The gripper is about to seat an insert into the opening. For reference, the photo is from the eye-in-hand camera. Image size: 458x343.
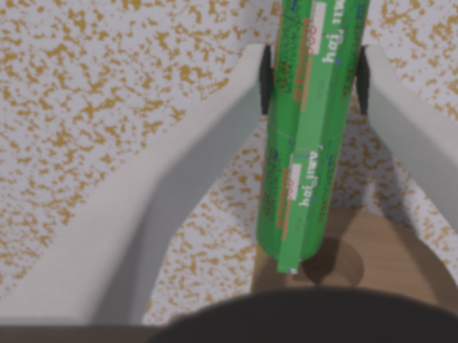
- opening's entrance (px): (332, 262)
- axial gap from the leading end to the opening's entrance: 26.5 mm
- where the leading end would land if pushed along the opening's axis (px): (282, 272)
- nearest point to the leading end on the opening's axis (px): (341, 224)
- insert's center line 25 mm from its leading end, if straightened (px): (296, 190)
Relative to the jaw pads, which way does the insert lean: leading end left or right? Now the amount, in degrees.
left, 8°
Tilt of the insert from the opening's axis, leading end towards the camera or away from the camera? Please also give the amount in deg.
away, 1°
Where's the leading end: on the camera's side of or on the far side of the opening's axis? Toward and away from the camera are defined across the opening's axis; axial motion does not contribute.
camera's side
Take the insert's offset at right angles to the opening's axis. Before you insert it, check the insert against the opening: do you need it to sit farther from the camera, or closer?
Farther
